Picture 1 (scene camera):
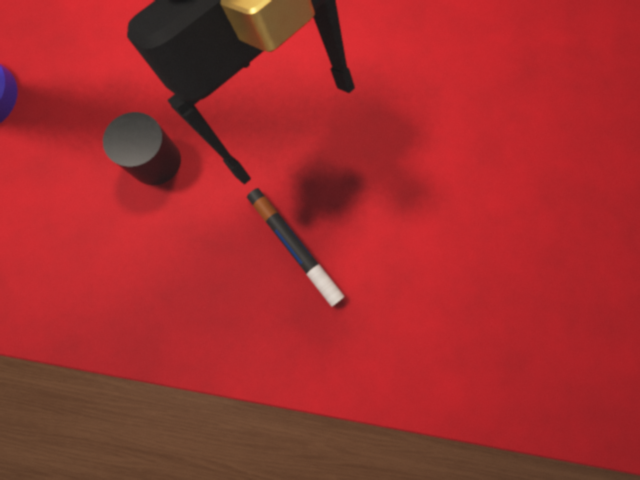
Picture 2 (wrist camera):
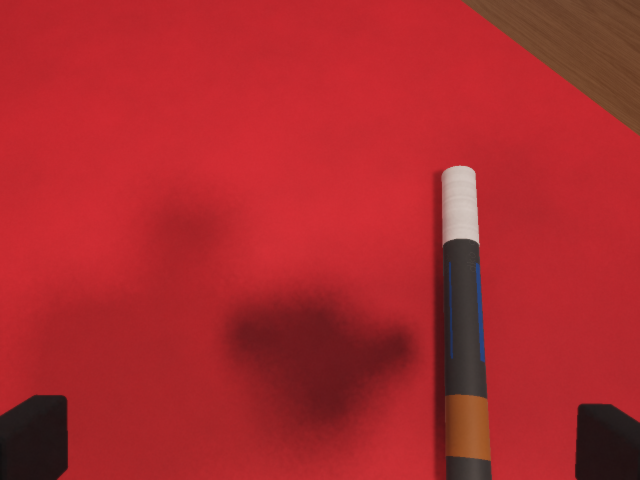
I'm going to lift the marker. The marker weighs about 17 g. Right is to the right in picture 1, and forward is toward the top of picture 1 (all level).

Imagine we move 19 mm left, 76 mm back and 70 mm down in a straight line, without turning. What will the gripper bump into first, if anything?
Nothing
